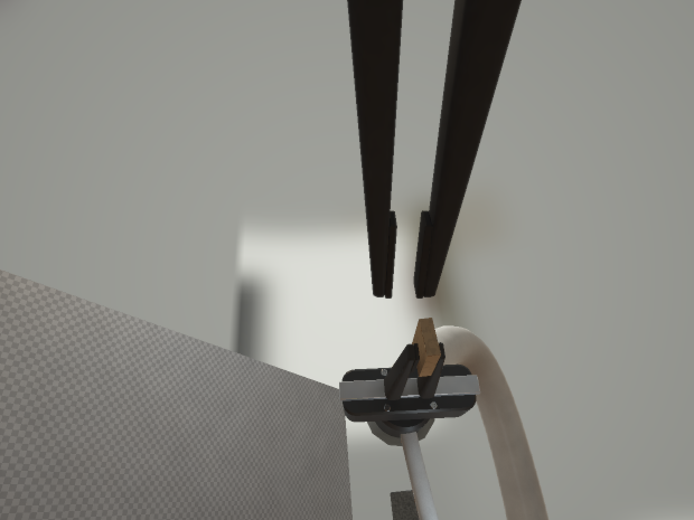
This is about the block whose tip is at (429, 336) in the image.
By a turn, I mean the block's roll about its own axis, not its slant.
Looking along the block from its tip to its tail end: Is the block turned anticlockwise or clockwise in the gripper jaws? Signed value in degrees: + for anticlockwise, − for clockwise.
4
